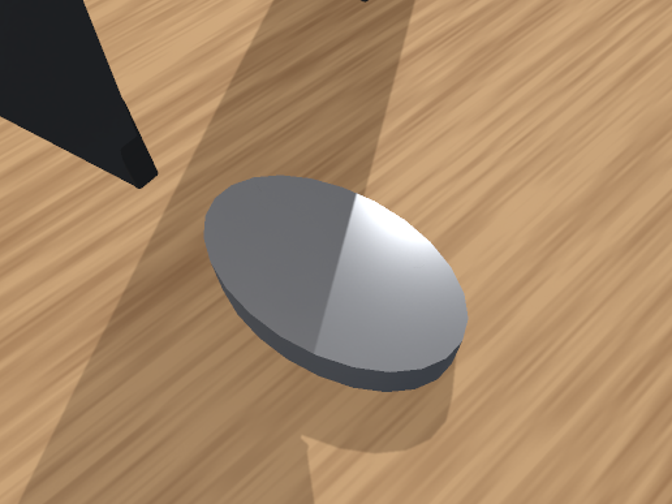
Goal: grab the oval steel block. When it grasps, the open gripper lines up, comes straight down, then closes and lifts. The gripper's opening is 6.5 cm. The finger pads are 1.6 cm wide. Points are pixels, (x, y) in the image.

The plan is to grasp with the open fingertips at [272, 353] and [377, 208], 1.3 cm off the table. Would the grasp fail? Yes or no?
No
